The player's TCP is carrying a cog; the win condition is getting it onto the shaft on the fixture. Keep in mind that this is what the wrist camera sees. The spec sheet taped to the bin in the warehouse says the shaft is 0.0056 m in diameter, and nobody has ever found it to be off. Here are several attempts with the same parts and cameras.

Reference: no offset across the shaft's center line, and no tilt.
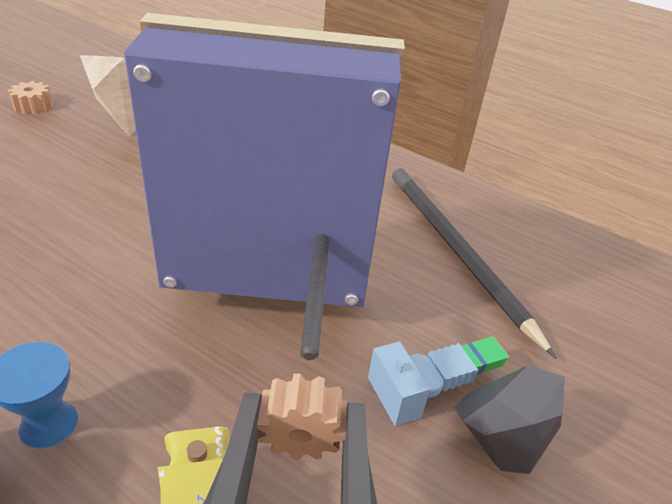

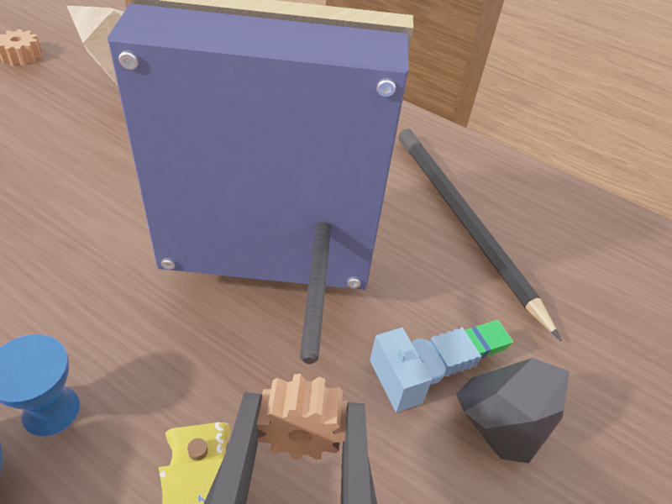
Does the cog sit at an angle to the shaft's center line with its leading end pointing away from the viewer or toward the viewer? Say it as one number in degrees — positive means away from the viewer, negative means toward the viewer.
+6.8
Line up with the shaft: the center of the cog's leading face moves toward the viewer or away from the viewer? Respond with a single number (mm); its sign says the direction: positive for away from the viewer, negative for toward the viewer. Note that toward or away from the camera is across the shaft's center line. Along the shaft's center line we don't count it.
0.0
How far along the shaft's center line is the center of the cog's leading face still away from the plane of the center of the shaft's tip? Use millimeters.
13.0 mm

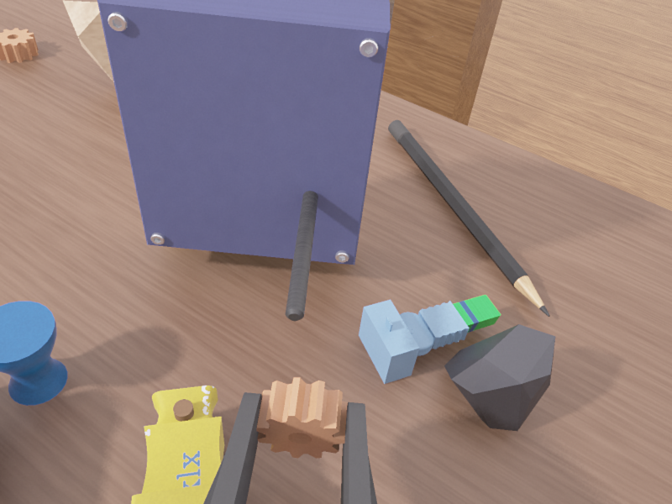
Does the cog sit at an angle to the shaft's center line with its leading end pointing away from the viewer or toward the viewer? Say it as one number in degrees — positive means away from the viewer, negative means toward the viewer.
-1.1
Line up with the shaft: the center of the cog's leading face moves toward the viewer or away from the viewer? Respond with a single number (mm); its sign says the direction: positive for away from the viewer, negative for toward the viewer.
-7.9
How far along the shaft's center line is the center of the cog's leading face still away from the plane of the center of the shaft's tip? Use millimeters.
22.5 mm

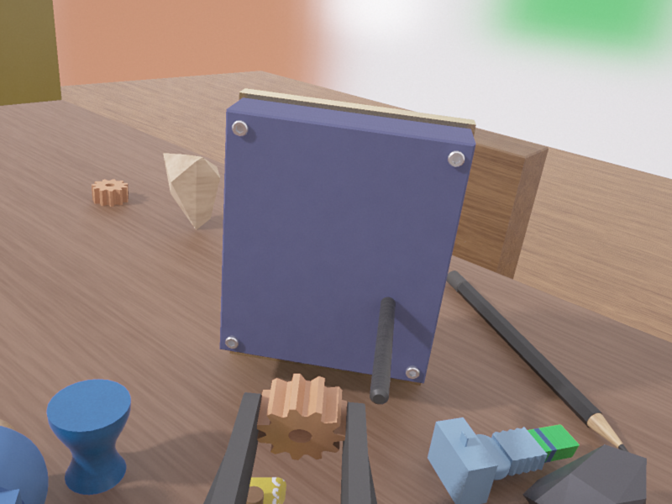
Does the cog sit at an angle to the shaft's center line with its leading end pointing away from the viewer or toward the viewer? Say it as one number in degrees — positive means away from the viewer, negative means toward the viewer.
-14.3
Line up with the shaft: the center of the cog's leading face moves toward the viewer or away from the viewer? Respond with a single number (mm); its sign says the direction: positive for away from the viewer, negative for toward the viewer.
+1.2
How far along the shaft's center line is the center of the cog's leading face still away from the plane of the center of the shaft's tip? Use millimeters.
8.4 mm

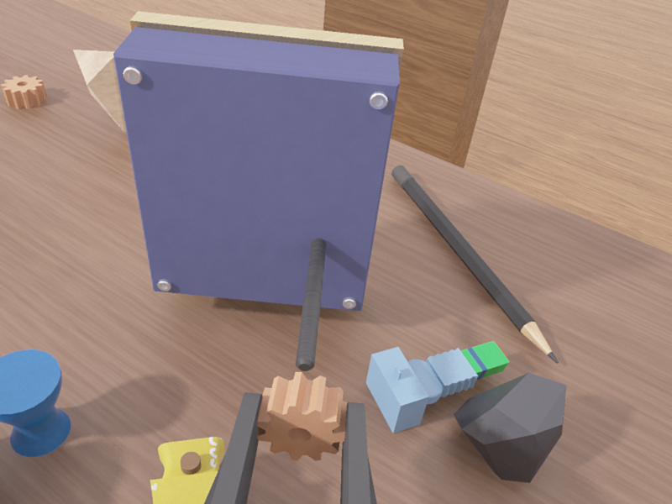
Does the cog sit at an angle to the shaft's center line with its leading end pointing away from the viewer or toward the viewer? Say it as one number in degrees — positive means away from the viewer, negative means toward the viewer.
+3.4
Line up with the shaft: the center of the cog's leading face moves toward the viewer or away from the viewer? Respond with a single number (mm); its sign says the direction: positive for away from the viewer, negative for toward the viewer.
-0.5
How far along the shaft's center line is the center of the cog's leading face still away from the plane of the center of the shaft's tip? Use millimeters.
11.0 mm

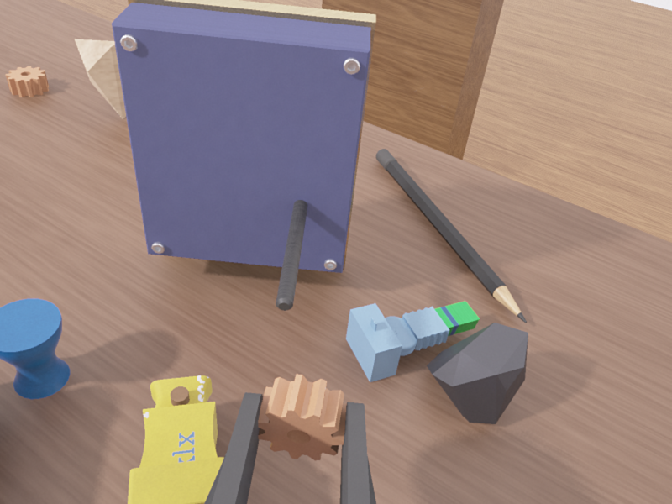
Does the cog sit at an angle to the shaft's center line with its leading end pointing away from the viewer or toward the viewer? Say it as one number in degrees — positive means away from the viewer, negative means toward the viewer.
-2.2
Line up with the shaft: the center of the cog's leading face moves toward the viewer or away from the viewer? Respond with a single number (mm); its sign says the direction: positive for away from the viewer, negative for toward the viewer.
-0.9
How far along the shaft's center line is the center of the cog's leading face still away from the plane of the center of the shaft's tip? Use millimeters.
34.0 mm
